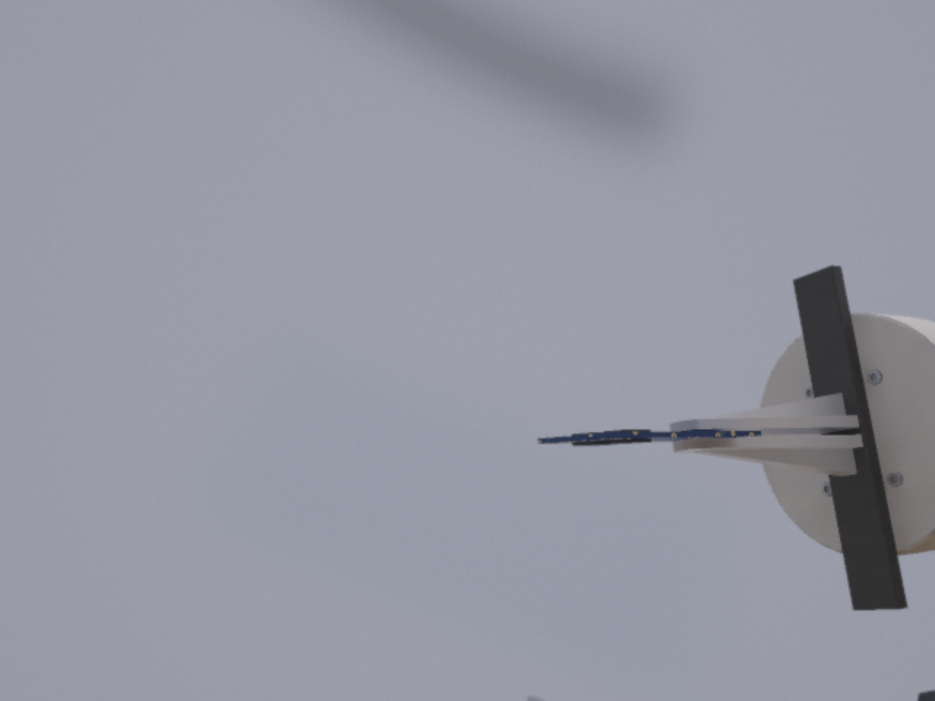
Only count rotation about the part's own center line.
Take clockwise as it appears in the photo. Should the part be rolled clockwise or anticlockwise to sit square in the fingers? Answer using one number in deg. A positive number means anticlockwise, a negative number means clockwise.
7

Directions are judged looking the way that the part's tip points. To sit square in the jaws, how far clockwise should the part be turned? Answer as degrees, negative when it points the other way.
7

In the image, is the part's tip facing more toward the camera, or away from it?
toward
